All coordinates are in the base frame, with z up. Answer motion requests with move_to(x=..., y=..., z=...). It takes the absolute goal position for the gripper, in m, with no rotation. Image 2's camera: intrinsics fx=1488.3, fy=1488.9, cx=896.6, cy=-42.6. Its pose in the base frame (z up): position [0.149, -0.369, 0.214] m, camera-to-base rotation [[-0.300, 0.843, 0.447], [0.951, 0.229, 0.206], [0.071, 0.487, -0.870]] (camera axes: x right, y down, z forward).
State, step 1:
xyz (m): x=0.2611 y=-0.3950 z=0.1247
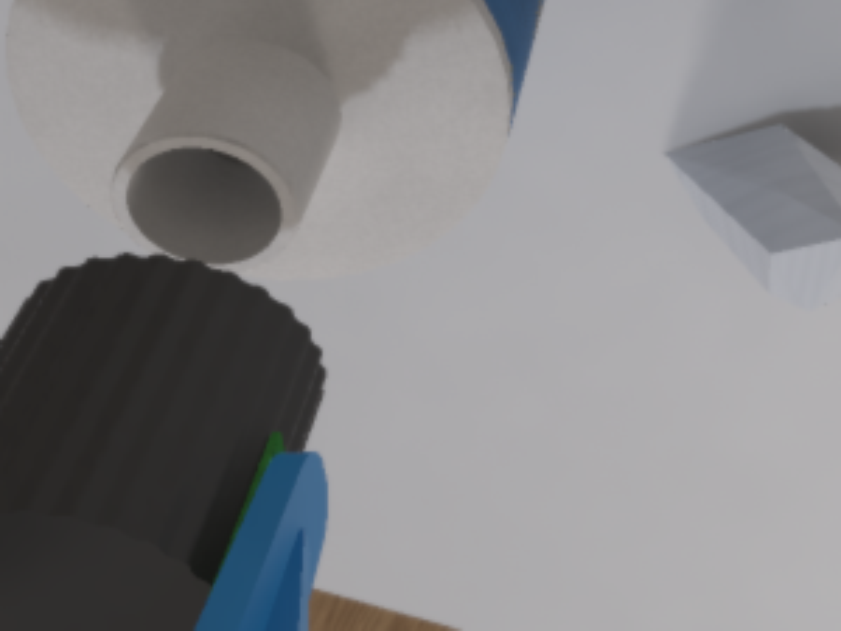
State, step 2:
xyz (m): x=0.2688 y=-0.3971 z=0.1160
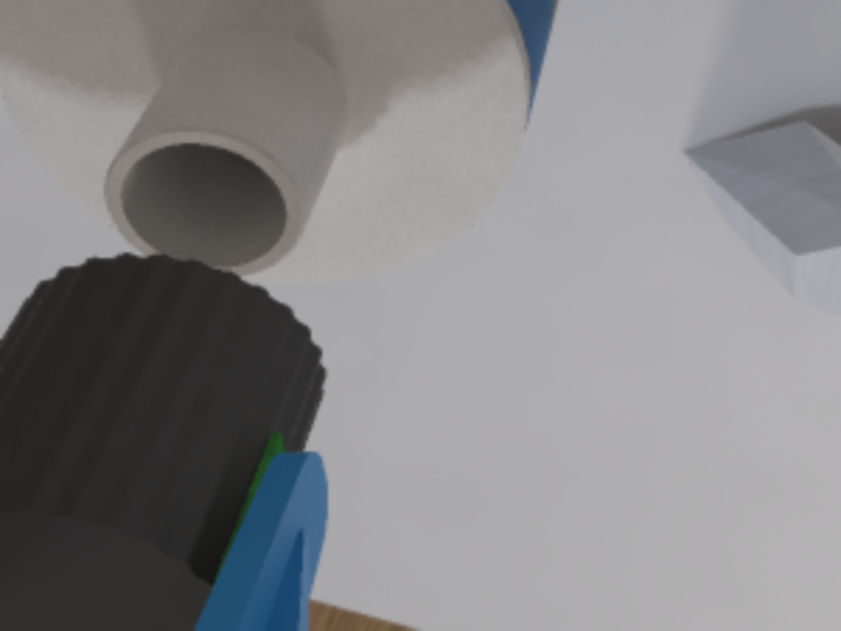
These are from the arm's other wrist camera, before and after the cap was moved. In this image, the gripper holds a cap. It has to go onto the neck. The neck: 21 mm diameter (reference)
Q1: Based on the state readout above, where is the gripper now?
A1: x=0.2688 y=-0.3971 z=0.1160

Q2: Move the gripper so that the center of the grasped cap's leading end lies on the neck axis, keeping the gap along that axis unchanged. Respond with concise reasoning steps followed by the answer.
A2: Now at x=0.2688 y=-0.3971 z=0.1160
Move by x=-0.0002 y=-0.0041 z=0.0000
x: 0.2688 - 0.0002 = 0.2686
y: -0.3971 - 0.0041 = -0.4012
z: 0.1160 + 0.0000 = 0.1160
Answer: move_to(x=0.2686, y=-0.4012, z=0.1160)
